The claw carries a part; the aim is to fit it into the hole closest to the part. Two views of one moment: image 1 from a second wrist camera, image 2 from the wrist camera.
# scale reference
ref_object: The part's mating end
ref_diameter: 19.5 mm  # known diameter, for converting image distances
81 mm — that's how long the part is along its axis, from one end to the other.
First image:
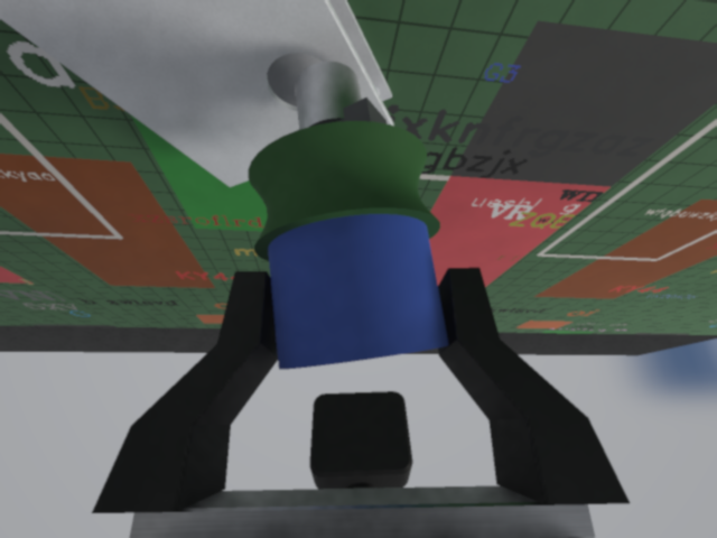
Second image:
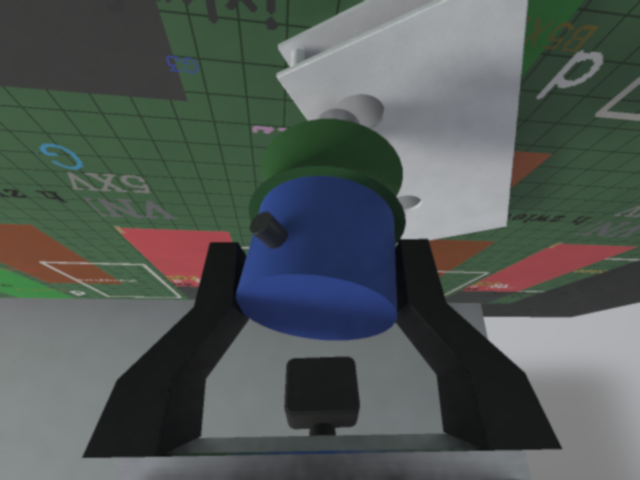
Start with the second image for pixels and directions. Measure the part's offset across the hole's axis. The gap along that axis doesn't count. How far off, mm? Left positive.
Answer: 9 mm
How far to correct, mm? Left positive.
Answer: -9 mm
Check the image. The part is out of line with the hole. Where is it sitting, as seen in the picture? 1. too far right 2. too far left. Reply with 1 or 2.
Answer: 2
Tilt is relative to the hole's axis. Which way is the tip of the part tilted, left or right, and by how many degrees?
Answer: Right, 5.5 degrees
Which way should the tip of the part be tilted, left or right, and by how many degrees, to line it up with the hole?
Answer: Left, 5.5 degrees
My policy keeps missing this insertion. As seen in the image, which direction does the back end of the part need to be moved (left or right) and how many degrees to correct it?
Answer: Right, 5.5 degrees
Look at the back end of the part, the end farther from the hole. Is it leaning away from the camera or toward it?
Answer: Toward it
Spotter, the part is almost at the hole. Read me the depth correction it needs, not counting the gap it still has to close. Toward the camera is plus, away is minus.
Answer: +2 mm
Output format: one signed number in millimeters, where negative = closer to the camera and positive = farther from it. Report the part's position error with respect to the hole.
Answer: 2
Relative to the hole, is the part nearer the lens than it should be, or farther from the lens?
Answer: Farther
